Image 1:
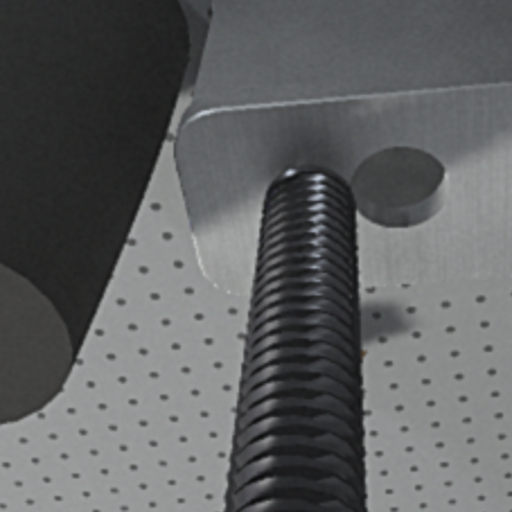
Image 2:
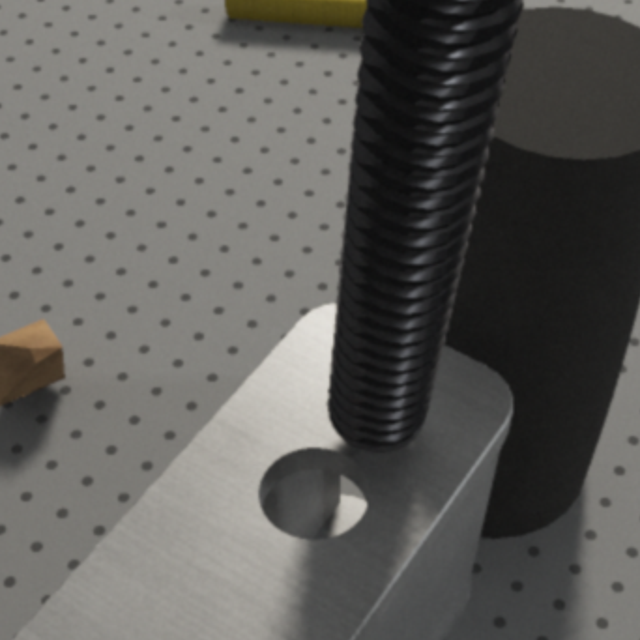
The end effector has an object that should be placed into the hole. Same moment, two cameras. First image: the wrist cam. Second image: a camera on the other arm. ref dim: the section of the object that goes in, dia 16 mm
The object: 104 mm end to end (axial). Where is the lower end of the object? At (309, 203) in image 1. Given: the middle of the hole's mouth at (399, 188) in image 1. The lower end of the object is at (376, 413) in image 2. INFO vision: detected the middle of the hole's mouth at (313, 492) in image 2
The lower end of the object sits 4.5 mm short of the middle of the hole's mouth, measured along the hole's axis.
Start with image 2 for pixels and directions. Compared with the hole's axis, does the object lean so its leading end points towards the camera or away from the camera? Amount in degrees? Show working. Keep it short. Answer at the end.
Leading end at (376, 413)
50 mm back along its center line: (417, 161)
If it were straight, that would be at (389, 148)
The difference has a component of 11.7 px towards the camera
At about 5.79 px/mm, that's 11.7 / 5.79 = 2.0 mm
Its back end leans asin(2.0 / 50) = 2° that way, so its leading end points away from the camera
Answer: away, 2 degrees

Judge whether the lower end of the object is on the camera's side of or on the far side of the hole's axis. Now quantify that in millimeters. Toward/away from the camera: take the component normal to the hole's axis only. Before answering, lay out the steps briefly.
Image 2: leading end at (376, 413), hole at (313, 492)
Image 1: leading end at (309, 203), hole at (399, 188)
Let g be the gap along the axis, d the offset away from image 2's camera, and s the offset to the right in image 2
s ≈ 9.7 mm
In image 2 it looks 12.1 mm out along the axis: 0.55 g + 0.83 d - 0.05 s = 12.1
In image 1 it looks -15.3 mm across the axis (right is positive): -0.86 d - 0.51 s = -15.3
Solving: g = 4.7 mm, d = 12.0 mm
Answer: far side, 12.0 mm

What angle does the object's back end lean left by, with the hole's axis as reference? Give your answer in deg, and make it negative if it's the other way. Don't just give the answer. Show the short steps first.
Leading end at (376, 413)
50 mm back along its center line: (417, 161)
If it were straight, that would be at (389, 148)
The difference has a component of 27.3 px right
At about 8.63 px/mm, that's 27.3 / 8.63 = 3.2 mm
Its back end leans asin(3.2 / 50) = 4° that way, so its leading end points left
Answer: -4
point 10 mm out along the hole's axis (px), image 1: (403, 223)
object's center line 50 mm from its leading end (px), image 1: (299, 418)
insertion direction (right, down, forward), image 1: [-0.01, -0.57, 0.82]
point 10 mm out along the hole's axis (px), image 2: (312, 455)
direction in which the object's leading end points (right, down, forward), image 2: [-0.08, 0.47, 0.88]
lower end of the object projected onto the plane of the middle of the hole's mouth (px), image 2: (375, 430)
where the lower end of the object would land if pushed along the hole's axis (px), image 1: (310, 188)

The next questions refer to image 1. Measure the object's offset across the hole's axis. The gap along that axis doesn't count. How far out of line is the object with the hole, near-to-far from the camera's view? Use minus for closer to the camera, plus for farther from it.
-0.9 mm

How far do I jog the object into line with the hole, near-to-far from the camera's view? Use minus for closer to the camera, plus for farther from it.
+0.9 mm
